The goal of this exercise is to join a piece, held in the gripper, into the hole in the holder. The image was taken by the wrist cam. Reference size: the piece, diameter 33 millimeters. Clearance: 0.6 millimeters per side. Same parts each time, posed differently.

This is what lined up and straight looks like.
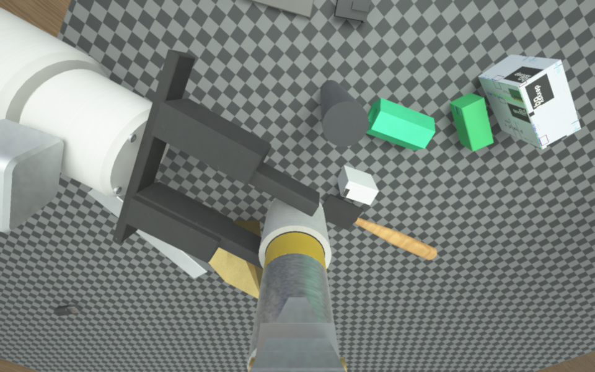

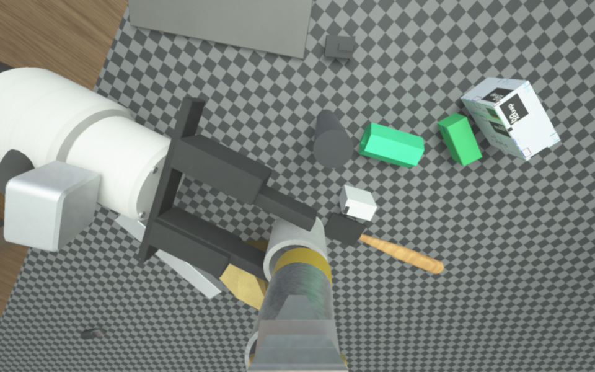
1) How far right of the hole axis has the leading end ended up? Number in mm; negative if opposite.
4

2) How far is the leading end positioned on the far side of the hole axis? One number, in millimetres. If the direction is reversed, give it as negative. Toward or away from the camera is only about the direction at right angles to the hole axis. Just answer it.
-5

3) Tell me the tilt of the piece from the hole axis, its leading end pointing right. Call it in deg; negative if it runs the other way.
3.7

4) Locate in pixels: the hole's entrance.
(295, 268)

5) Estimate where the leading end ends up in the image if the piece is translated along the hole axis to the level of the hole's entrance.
(303, 261)

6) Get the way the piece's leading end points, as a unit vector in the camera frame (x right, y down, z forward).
[0.09, -0.19, 0.98]

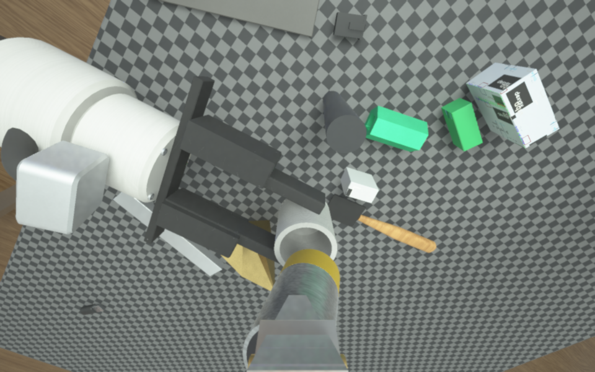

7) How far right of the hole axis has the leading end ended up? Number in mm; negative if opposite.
2

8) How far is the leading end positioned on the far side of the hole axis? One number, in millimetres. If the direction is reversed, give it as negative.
2

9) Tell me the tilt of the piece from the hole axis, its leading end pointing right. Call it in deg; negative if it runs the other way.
10.4

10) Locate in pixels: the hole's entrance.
(305, 249)

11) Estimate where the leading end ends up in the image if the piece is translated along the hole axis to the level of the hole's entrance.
(309, 251)

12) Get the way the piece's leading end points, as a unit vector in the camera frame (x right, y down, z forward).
[0.20, -0.17, 0.97]

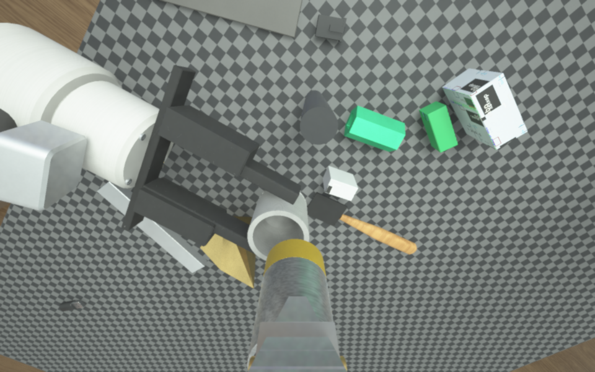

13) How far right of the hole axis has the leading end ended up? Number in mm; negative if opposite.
11

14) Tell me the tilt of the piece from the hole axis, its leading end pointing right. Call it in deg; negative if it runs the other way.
0.2

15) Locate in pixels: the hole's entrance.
(278, 238)

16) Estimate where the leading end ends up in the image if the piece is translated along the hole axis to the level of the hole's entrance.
(295, 238)

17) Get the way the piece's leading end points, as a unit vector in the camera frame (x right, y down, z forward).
[0.00, -0.32, 0.95]
